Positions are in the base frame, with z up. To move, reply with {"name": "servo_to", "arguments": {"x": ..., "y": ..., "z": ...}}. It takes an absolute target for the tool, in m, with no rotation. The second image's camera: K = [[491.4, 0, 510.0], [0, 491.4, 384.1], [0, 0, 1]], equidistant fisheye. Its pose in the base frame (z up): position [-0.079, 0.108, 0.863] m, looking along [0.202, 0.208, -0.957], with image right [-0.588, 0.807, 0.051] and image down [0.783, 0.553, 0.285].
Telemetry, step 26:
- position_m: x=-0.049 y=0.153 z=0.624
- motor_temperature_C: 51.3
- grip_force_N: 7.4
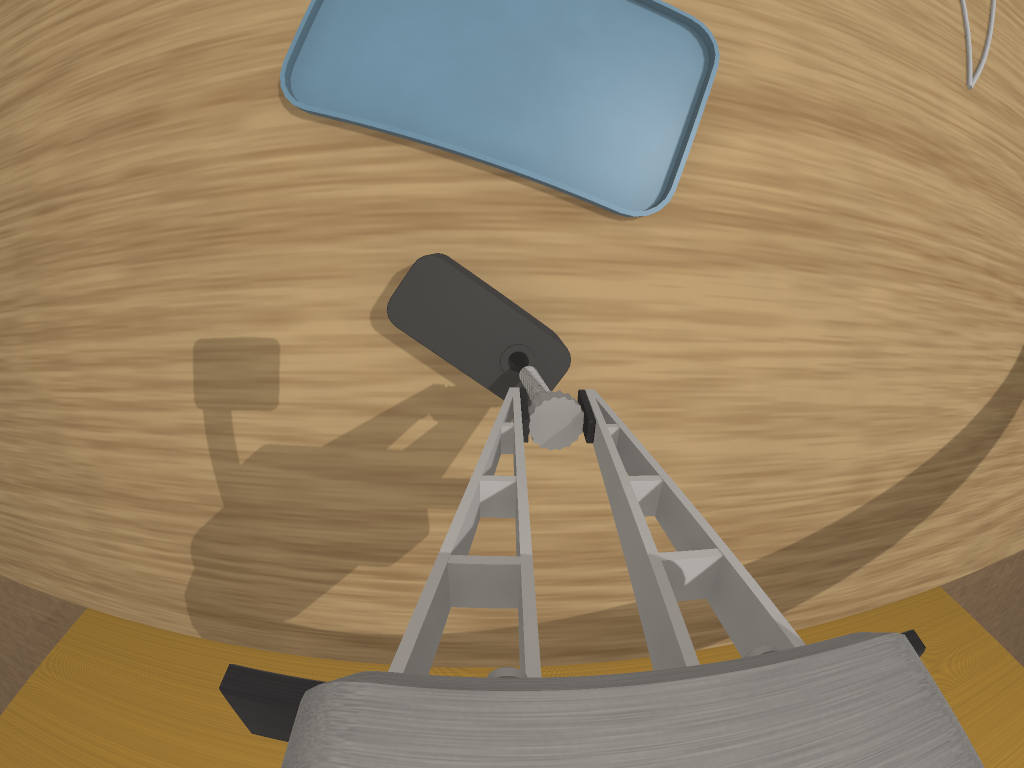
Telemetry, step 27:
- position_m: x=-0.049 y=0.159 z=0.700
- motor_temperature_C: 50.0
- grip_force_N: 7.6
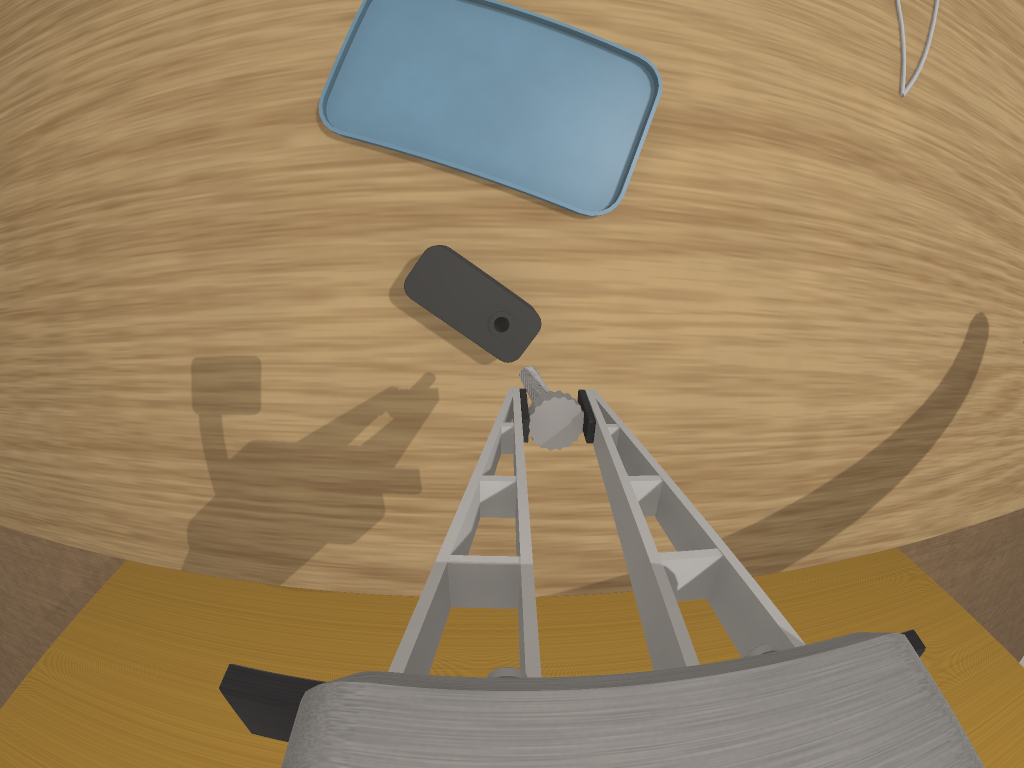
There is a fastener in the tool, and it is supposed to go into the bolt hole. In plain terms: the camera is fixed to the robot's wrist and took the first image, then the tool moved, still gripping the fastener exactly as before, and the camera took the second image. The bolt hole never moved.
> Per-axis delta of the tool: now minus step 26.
x=0.000 y=0.006 z=0.076
